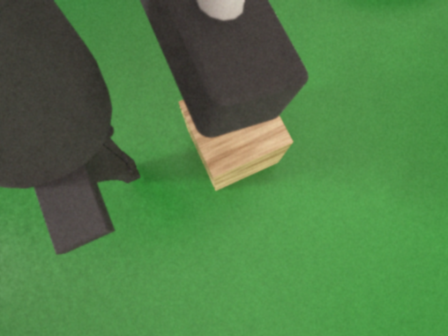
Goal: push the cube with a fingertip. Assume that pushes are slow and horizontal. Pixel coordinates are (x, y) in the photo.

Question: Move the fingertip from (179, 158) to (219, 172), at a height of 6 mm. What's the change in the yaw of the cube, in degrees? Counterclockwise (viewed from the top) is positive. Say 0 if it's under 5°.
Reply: 16
